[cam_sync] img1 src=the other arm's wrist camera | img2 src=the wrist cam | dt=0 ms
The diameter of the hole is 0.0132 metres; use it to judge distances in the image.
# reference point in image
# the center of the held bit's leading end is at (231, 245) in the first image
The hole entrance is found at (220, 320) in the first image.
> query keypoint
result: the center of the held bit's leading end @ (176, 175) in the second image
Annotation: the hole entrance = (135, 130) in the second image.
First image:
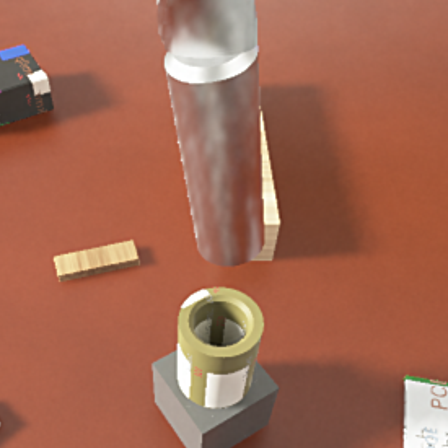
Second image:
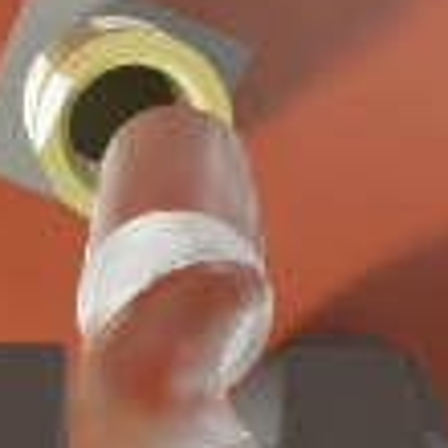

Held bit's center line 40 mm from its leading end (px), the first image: (209, 45)
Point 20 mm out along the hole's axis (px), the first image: (227, 264)
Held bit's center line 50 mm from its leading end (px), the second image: (174, 361)
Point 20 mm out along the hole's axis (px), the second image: (157, 155)
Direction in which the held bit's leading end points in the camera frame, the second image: [0.02, -0.07, 1.00]
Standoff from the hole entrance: 27 mm
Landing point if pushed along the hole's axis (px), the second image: (143, 137)
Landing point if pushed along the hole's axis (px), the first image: (222, 324)
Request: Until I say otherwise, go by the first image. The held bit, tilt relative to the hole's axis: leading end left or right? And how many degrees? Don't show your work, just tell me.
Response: Right, 8.6°
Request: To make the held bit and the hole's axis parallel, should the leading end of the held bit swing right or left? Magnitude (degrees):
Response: Left, 8.6°
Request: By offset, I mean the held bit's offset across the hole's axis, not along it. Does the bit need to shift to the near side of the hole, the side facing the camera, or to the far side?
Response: far
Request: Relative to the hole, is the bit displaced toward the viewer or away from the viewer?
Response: Toward the viewer
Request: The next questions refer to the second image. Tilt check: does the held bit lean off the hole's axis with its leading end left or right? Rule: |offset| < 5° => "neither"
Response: Right
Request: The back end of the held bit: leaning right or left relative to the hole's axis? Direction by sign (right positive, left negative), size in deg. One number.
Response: -7.2
